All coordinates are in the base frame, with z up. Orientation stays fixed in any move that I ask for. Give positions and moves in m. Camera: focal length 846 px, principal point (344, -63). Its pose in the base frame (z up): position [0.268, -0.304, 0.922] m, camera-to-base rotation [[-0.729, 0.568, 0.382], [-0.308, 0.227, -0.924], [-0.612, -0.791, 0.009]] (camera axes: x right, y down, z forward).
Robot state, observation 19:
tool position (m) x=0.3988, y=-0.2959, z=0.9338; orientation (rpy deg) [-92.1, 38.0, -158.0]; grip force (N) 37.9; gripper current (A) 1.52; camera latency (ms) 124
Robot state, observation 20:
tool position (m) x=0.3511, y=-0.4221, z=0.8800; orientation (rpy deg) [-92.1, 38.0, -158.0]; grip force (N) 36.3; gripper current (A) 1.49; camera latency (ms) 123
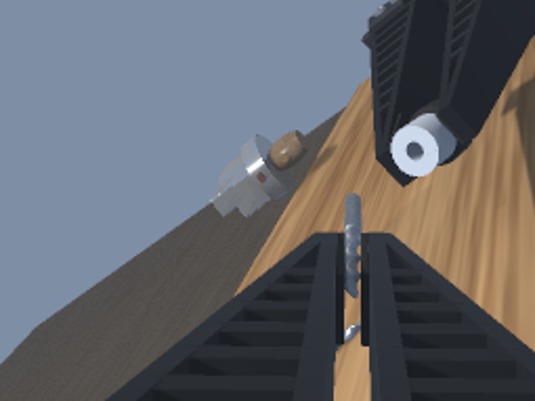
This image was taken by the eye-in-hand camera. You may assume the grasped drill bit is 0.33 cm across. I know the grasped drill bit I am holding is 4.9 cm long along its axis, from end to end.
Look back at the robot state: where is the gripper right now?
x=0.3511, y=-0.4221, z=0.8800
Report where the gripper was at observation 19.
x=0.3988, y=-0.2959, z=0.9338
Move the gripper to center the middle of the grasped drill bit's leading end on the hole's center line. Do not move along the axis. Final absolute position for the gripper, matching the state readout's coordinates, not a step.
x=0.3478, y=-0.4223, z=0.8808
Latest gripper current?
1.49 A
